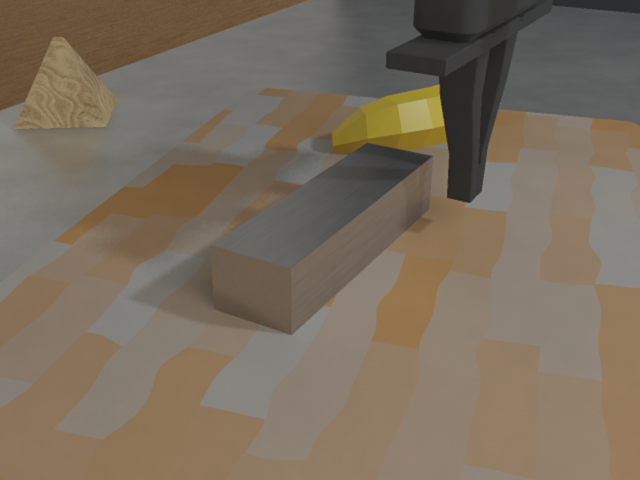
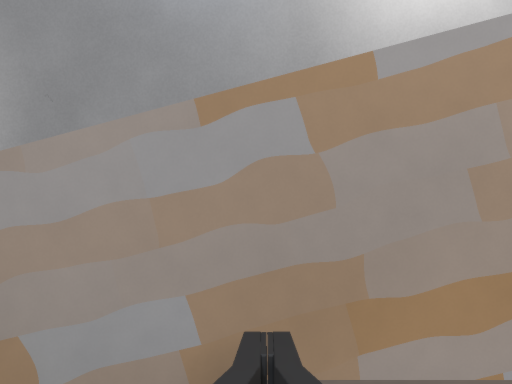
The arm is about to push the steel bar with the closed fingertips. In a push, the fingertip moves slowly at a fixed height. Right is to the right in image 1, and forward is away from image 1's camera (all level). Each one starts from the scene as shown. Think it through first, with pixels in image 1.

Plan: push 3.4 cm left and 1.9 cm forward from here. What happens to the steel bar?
Center of mass: [335, 224]
Path: [464, 194] to [381, 176]
Looking along the push, its line passes 4.7 cm right of the center of mass.
Pushing on the right turns it counterclockwise.
Answer: It slides, and turns counterclockwise by about 20° (seen from above).

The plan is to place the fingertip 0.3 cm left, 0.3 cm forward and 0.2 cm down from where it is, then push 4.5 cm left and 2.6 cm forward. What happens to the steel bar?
Center of mass: [335, 224]
Path: [455, 195] to [350, 172]
Looking along the push, its line passes 4.8 cm right of the center of mass.
Pushing on the right turns it counterclockwise.
Answer: It slides, and turns counterclockwise by about 30° (seen from above).
